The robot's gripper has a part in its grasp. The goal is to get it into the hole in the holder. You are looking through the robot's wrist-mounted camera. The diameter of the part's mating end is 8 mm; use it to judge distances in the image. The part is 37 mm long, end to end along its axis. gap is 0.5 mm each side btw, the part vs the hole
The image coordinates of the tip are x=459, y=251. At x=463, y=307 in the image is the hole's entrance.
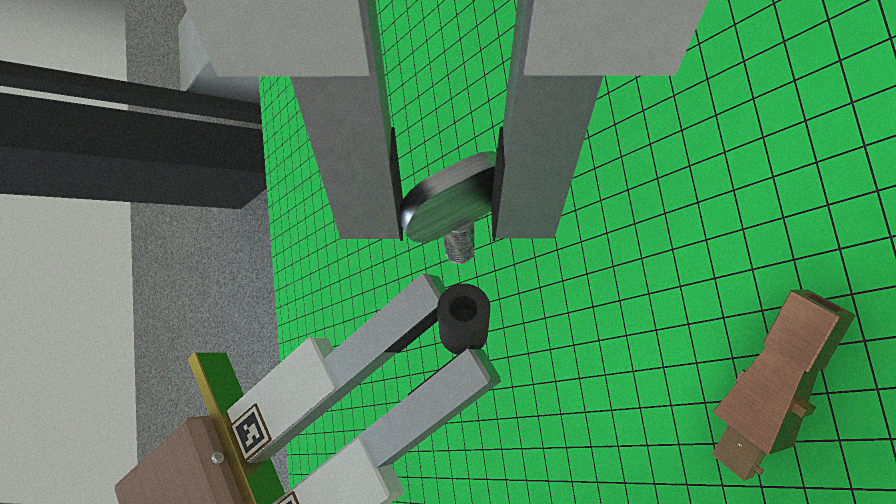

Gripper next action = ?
Shift the part 1.2 mm to the right and 4.1 mm away from the viewer. Then guide it straight in.
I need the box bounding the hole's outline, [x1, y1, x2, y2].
[450, 295, 477, 320]
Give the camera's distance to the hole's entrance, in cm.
22.0 cm
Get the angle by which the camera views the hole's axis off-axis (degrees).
22°
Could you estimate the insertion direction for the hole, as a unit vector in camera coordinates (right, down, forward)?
[0.01, 0.47, 0.88]
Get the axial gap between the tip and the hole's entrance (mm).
49.3 mm
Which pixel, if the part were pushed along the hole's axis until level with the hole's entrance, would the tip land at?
x=460, y=319
